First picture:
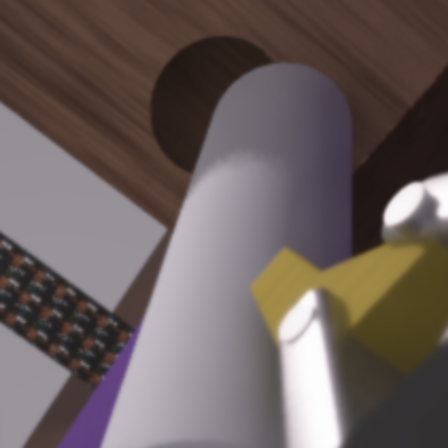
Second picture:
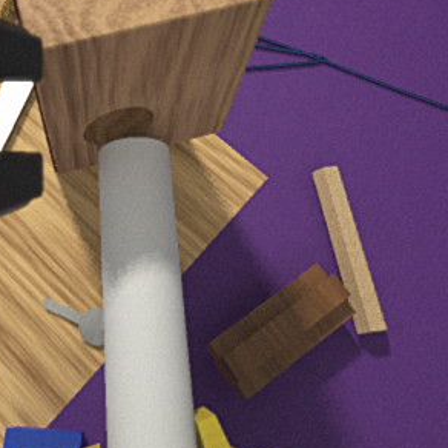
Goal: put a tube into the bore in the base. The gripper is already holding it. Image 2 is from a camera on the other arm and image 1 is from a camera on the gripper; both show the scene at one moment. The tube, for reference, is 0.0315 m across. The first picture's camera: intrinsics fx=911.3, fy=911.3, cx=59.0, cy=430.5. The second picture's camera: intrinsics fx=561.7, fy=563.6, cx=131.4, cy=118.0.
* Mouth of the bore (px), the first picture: (217, 109)
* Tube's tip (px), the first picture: (279, 134)
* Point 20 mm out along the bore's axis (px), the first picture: (221, 122)
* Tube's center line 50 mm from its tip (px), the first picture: (263, 229)
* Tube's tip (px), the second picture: (133, 152)
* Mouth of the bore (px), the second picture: (119, 126)
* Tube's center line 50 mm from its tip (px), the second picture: (140, 266)
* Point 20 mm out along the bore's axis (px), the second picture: (132, 168)
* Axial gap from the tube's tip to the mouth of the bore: 8 mm
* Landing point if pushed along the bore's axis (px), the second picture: (128, 137)
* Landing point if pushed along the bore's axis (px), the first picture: (276, 128)
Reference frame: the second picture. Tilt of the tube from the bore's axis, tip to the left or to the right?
Right
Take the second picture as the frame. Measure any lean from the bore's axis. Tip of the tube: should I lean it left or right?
Left.
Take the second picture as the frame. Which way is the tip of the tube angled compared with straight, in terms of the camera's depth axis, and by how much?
Away from the camera, 2.3°
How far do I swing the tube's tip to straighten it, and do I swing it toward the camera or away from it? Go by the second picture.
2.3°, toward the camera
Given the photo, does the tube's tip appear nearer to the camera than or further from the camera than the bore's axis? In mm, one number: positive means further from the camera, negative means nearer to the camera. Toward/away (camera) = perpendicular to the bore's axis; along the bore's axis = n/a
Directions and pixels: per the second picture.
14
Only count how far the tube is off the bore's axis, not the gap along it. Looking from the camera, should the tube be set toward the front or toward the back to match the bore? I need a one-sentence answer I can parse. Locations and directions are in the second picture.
It should be set toward the front.
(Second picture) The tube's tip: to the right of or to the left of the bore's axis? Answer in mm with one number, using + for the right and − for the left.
2
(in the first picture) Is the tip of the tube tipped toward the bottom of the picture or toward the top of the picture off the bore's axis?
Up
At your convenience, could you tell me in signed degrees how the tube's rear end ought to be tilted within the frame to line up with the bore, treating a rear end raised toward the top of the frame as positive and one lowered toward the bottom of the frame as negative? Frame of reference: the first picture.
+11.0°
